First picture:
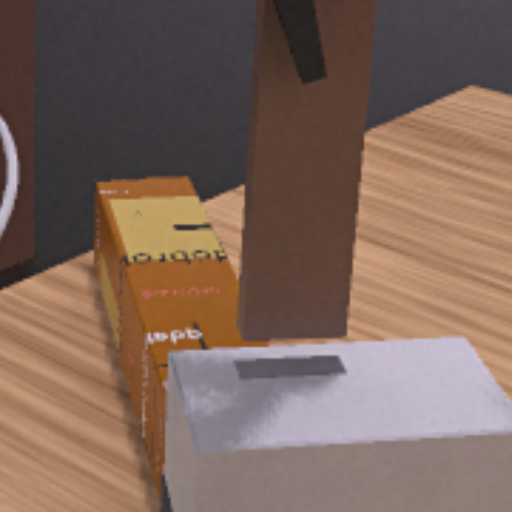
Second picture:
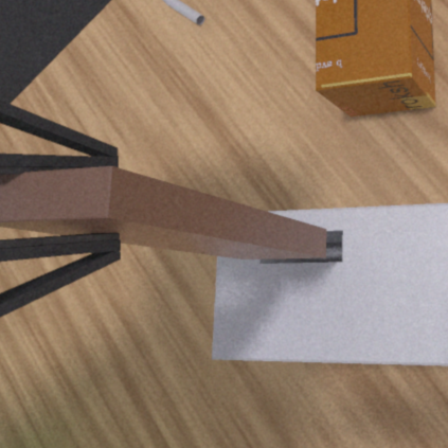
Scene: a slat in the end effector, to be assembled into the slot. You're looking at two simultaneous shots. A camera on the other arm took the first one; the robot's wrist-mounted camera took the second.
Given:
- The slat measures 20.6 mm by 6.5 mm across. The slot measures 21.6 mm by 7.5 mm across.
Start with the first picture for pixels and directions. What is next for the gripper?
It's lined up and straight, so push it straight in.
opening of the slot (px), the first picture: (289, 367)
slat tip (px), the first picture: (290, 332)
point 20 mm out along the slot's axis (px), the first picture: (296, 276)
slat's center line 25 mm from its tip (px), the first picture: (300, 215)
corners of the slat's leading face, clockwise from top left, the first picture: (236, 326), (337, 322), (346, 338), (242, 342)
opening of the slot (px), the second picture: (300, 247)
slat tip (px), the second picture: (284, 244)
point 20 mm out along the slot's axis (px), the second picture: (259, 239)
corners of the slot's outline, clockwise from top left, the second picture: (260, 233), (342, 230), (342, 262), (259, 263)
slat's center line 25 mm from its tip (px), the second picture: (226, 232)
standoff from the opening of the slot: 8 mm
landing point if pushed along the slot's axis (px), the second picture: (299, 247)
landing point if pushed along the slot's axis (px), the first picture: (288, 367)
